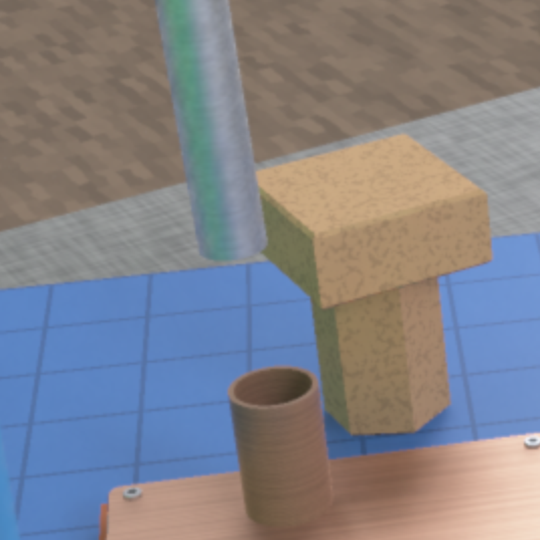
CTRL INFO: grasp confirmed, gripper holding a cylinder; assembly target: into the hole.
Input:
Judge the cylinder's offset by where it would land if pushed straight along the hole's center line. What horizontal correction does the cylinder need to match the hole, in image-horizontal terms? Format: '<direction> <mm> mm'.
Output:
right 4.0 mm
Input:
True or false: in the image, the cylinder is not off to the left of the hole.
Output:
False
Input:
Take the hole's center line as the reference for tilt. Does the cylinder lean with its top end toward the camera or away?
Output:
away
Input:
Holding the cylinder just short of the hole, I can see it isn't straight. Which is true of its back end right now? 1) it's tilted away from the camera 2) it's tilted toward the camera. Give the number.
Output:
1
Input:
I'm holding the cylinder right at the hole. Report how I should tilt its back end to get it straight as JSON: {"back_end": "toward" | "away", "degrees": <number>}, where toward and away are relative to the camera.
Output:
{"back_end": "toward", "degrees": 2}
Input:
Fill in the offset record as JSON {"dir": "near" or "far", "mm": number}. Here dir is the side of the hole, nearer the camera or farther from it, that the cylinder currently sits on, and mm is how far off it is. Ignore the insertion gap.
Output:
{"dir": "near", "mm": 12.0}
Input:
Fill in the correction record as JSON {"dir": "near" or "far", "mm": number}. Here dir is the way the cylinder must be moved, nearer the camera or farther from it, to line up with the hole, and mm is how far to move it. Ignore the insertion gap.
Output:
{"dir": "far", "mm": 12.0}
